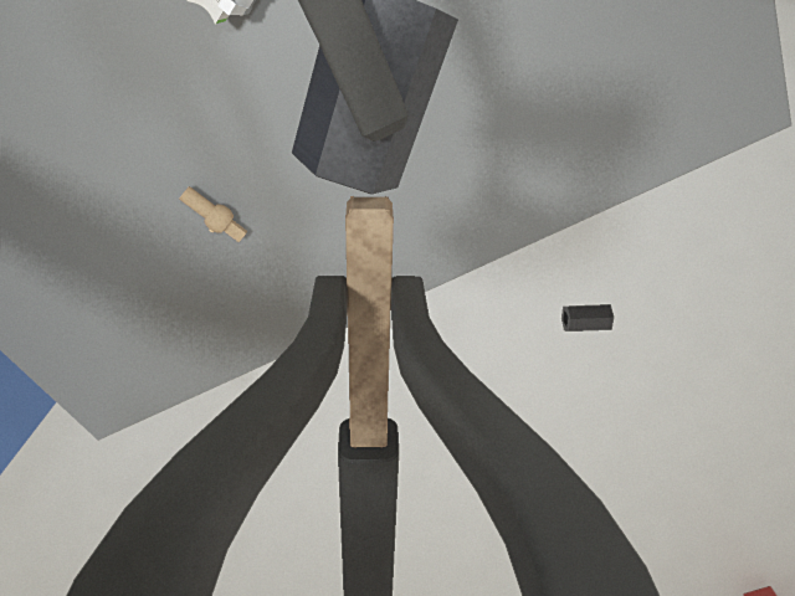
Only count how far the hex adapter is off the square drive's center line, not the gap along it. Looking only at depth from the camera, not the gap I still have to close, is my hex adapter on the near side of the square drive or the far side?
It's on the far side.
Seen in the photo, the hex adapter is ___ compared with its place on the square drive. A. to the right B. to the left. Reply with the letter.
B
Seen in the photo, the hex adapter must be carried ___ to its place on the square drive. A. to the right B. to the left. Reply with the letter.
A
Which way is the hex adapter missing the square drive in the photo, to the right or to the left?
It's missing it to the left.
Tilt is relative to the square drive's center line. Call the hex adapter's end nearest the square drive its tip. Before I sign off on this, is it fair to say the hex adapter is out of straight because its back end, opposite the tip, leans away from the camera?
Yes
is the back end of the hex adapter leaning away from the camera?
yes
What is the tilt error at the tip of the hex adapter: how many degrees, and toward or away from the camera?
4° toward the camera
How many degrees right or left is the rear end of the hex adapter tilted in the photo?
18° right.
